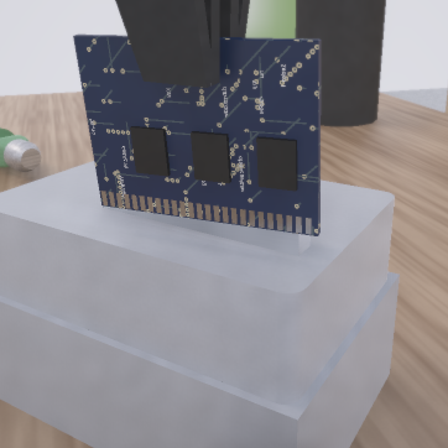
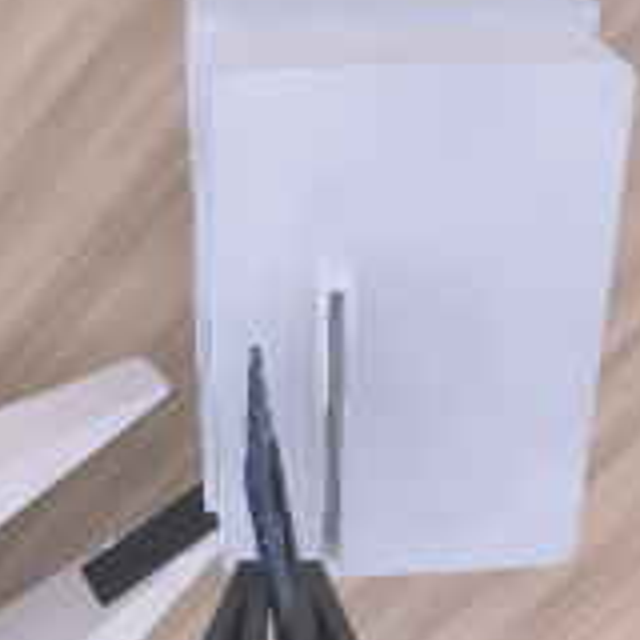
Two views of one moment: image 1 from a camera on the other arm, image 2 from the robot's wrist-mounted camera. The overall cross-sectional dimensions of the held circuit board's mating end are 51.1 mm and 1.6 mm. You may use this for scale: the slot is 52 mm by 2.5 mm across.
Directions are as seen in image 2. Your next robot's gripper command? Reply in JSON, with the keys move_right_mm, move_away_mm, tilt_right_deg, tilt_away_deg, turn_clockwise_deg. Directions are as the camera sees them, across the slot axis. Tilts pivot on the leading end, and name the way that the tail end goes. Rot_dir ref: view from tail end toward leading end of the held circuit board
{"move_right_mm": 10.4, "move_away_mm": -6.2, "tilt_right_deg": 6, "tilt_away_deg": 1, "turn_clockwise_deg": 9}
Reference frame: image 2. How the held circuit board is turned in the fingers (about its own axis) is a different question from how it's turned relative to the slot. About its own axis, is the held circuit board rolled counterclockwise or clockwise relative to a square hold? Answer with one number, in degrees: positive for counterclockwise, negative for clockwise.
9
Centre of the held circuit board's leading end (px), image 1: (203, 218)
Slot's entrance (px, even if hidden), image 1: (197, 201)
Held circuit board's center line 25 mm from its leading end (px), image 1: (193, 106)
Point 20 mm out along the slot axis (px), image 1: (195, 118)
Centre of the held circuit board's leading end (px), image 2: (279, 478)
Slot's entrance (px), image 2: (334, 433)
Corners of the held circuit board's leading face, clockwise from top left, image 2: (250, 349), (260, 348), (305, 595), (296, 596)
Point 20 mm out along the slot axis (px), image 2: (352, 504)
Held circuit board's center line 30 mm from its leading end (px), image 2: (279, 595)
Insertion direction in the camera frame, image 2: [-0.10, -0.46, 0.88]
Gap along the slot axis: 0.5 mm
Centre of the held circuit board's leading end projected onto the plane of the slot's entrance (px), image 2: (279, 477)
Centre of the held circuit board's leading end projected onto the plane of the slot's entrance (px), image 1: (203, 221)
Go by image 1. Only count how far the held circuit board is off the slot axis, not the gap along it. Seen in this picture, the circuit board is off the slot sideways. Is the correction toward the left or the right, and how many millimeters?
Toward the left, 1.2 mm
